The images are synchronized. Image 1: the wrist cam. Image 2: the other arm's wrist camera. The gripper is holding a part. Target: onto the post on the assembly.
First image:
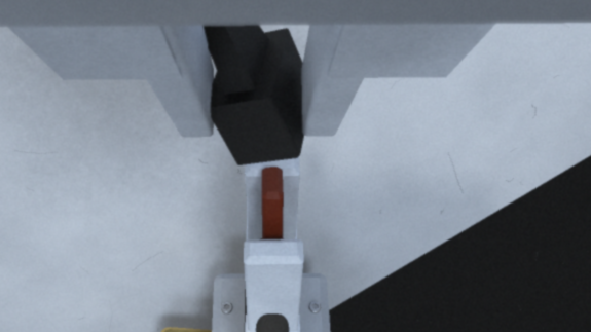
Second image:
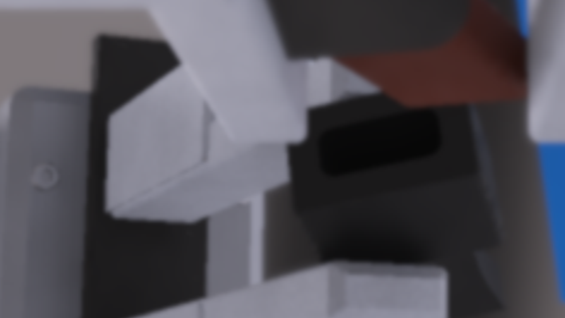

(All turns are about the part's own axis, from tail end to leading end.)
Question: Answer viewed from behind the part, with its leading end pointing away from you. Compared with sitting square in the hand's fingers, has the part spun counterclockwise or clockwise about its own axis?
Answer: clockwise
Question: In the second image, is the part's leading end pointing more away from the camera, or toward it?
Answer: toward
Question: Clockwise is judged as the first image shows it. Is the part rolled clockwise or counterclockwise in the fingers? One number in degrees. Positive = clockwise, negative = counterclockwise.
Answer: 11.7
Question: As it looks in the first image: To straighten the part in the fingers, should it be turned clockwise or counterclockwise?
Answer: counterclockwise
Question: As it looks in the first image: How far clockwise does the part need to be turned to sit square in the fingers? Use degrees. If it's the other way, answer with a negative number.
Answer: -11.7
